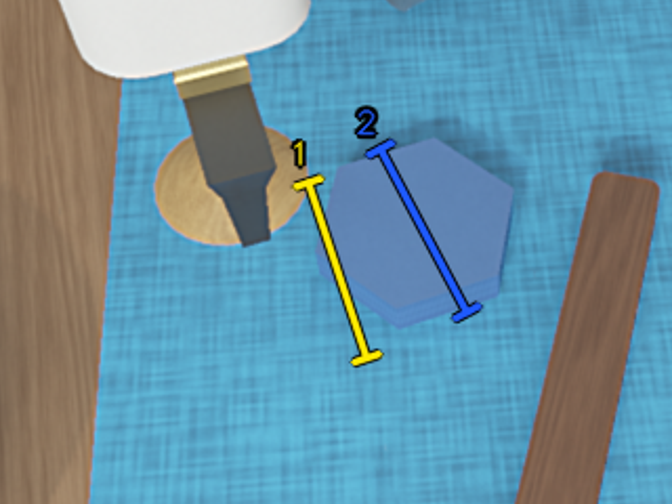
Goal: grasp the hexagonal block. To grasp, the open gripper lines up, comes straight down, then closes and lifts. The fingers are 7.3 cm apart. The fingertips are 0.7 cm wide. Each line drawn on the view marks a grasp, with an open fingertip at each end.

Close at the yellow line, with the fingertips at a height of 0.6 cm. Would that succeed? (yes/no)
no
